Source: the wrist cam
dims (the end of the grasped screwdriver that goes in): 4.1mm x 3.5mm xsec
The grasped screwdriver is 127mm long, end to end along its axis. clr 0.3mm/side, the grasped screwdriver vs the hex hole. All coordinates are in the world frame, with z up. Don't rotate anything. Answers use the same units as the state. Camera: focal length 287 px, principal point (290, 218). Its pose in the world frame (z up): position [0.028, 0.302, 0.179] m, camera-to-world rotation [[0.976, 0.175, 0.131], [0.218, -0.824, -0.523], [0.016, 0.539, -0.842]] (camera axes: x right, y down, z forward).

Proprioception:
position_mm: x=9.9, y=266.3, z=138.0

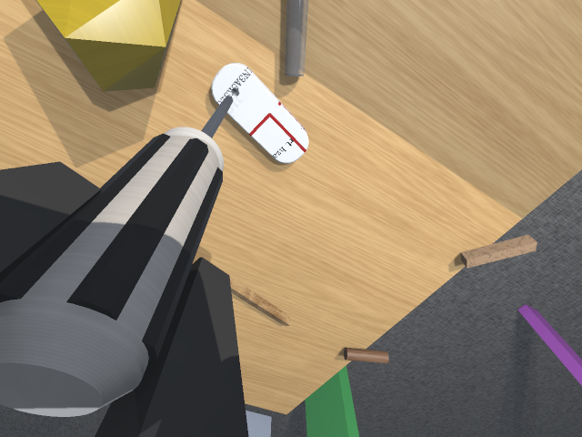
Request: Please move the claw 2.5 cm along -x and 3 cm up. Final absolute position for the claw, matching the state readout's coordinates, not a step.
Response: x=-15.1, y=266.3, z=168.0
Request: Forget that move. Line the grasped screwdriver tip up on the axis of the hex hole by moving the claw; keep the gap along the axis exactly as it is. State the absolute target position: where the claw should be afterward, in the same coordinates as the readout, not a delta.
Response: x=8.6, y=264.5, z=138.0
